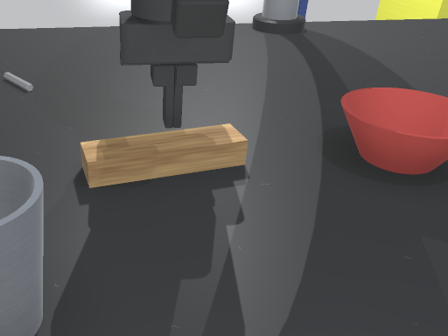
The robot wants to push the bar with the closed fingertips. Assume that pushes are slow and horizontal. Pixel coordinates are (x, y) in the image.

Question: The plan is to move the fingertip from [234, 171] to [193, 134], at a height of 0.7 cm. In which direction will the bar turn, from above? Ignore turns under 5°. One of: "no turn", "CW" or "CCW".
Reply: CCW
